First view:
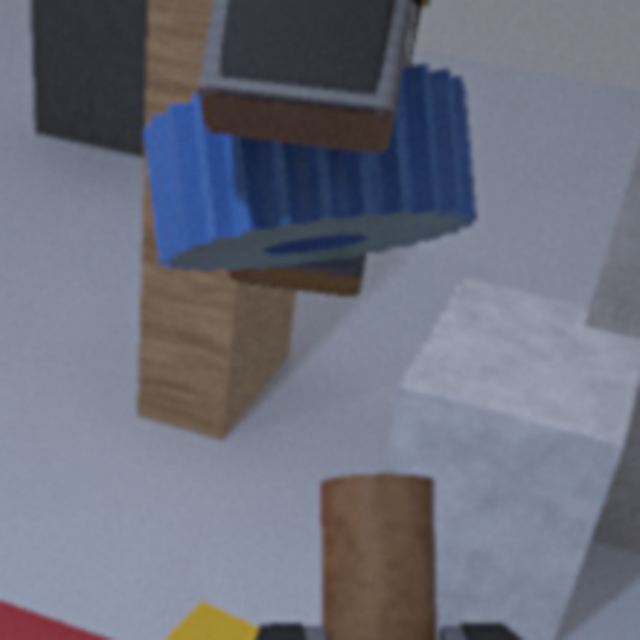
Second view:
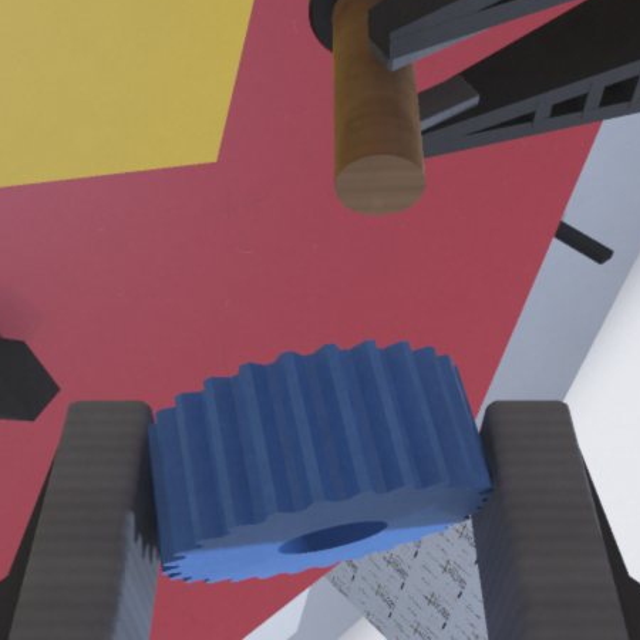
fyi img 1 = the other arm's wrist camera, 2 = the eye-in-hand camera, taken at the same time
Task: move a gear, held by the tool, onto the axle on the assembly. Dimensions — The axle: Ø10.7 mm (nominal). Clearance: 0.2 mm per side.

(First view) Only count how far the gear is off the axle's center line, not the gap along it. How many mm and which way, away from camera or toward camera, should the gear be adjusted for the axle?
8.4 mm toward the camera.
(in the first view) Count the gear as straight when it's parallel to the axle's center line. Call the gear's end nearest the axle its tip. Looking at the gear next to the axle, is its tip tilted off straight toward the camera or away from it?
Its tip is tilted off away from the camera.
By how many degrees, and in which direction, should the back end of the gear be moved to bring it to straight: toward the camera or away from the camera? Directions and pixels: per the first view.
12.7°, away from the camera
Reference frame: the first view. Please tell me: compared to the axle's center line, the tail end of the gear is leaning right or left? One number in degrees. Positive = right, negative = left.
-5.0
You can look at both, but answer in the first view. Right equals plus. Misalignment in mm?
-5.8 mm
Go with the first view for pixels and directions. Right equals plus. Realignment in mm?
5.8 mm
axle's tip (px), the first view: (376, 482)
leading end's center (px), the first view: (315, 244)
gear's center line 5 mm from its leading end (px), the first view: (310, 195)
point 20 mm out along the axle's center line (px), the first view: (373, 276)
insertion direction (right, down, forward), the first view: [0.00, 1.00, -0.08]
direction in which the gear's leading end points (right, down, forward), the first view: [0.12, 0.99, 0.12]
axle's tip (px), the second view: (380, 186)
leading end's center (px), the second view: (305, 412)
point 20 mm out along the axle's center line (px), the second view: (388, 332)
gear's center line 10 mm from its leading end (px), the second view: (325, 505)
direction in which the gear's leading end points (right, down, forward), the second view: [-0.21, -0.87, 0.45]
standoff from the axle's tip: 26.5 mm
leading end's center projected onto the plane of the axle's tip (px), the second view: (307, 215)
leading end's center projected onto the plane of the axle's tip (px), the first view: (318, 495)
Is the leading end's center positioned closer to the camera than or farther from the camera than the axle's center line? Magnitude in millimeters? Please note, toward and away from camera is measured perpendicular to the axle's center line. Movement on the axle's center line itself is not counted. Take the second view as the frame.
farther, 5.0 mm
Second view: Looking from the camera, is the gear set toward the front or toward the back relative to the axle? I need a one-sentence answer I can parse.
It is set toward the back.
